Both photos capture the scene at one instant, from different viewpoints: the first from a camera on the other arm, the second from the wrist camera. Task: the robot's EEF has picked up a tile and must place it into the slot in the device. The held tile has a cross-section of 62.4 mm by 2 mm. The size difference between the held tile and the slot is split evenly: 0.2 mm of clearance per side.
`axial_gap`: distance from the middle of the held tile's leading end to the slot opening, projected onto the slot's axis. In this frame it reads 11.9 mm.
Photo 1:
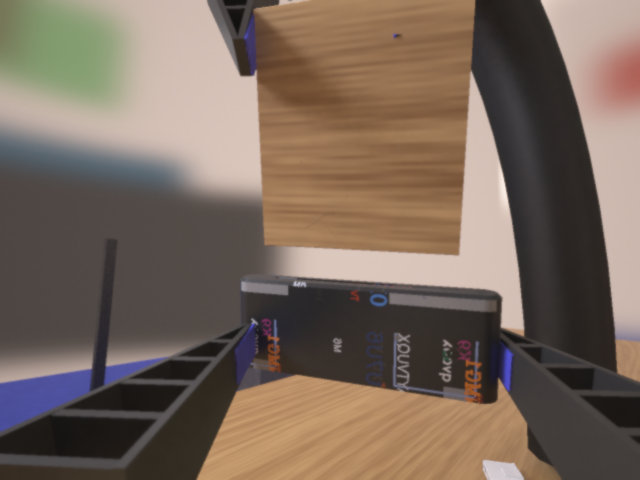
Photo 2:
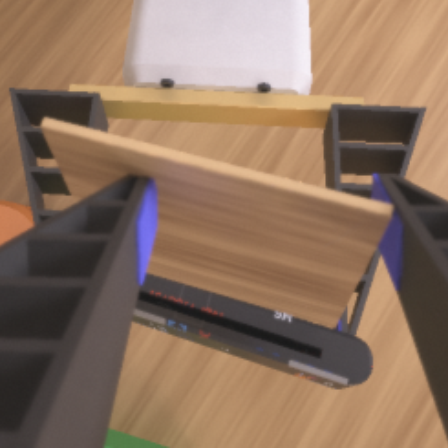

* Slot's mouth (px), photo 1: x=361, y=283
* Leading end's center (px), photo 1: x=354, y=249
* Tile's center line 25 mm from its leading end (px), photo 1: x=355, y=169
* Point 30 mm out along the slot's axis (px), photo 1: x=362, y=193
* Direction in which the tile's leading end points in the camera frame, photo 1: [0.02, 0.98, 0.20]
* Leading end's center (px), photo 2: x=214, y=288
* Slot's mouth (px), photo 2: x=206, y=316
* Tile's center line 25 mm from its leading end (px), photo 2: x=213, y=256
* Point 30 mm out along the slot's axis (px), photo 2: x=200, y=299
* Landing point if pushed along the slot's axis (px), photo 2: x=216, y=295
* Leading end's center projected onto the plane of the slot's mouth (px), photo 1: x=354, y=286
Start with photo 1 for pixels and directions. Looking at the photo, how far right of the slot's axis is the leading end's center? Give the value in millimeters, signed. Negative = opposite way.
-2
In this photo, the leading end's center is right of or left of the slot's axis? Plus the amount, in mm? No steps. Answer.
2 mm left
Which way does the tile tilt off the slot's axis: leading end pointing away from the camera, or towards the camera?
Away
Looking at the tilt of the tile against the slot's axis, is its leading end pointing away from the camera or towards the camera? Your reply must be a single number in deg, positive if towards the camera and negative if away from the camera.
-7
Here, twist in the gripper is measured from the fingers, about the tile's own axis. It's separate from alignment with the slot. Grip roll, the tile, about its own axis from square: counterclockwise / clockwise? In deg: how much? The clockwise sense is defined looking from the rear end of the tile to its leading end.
14° clockwise
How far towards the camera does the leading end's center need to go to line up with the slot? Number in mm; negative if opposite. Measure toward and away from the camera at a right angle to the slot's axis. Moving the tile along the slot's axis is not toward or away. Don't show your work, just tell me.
-5
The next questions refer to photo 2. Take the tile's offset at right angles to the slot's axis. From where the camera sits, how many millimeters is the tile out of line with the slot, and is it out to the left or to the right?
3 mm, to the right
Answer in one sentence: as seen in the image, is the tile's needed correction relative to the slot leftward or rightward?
Its needed correction is leftward.
